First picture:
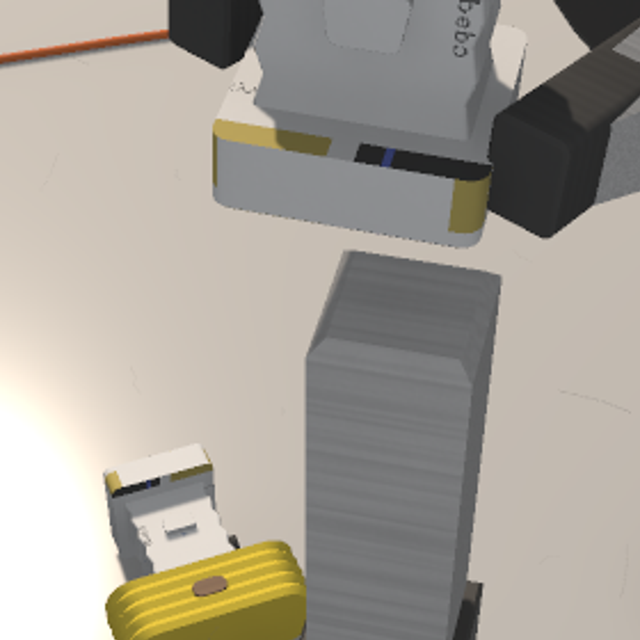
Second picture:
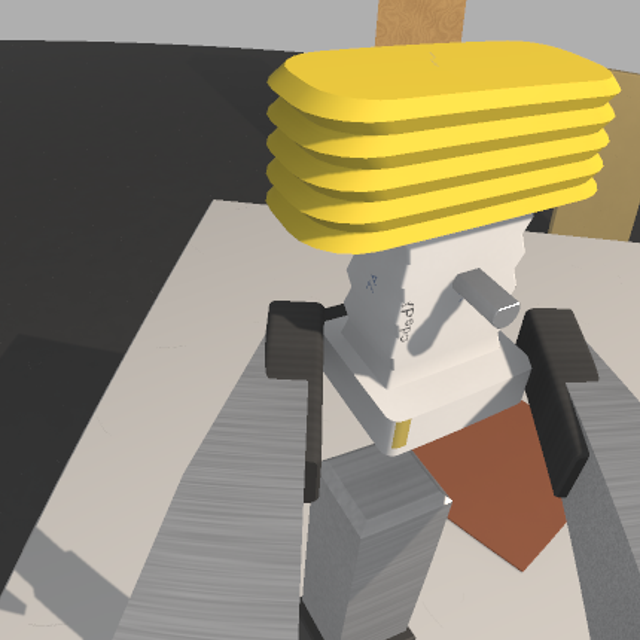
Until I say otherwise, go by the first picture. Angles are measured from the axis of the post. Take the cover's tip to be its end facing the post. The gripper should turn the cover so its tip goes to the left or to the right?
So the tip goes to the right.

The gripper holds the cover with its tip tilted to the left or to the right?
The tip is tilted to the left.

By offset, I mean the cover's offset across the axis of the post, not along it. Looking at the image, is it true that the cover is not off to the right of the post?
Yes

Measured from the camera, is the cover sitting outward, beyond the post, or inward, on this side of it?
Inward

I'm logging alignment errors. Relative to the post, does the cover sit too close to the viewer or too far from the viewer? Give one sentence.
It sits too close to the viewer.

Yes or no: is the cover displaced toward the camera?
Yes

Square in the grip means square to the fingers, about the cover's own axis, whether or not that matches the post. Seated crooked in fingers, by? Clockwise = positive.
-27°
